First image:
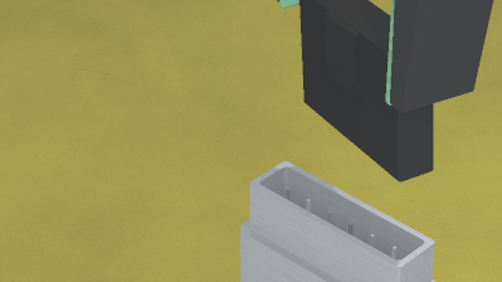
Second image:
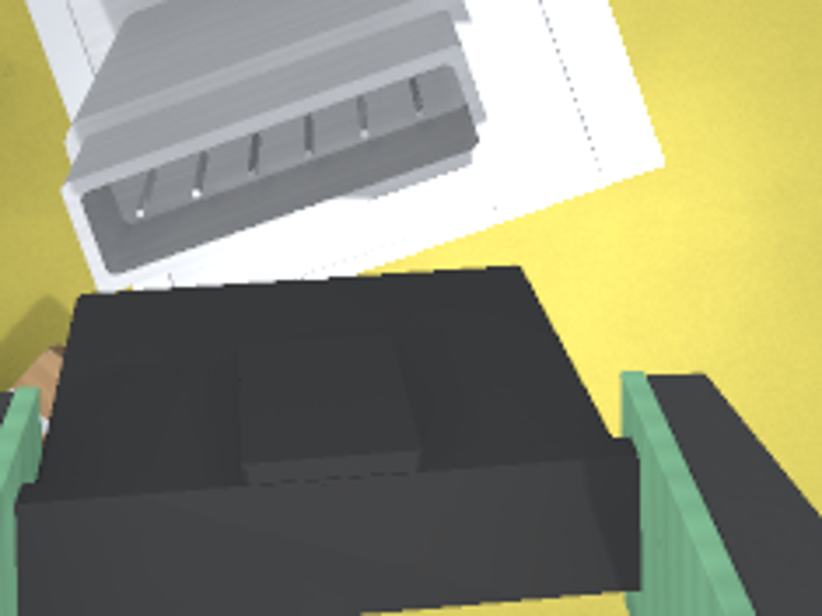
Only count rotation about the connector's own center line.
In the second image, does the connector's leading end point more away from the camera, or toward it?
Away
